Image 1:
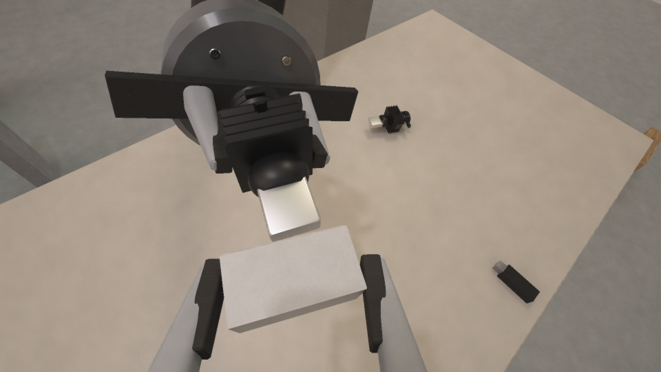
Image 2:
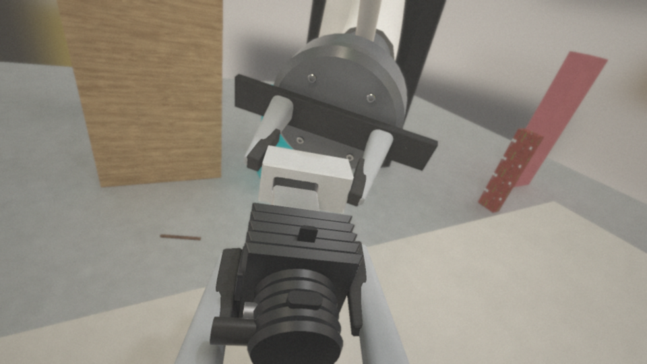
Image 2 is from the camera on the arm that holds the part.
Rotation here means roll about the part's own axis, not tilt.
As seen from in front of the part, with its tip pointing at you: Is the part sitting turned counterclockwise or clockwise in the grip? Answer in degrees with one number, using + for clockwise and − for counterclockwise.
-15
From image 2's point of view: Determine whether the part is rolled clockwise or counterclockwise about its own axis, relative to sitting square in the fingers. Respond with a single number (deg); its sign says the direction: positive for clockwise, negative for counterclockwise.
15
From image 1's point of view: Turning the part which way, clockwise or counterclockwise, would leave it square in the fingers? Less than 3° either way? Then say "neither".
clockwise
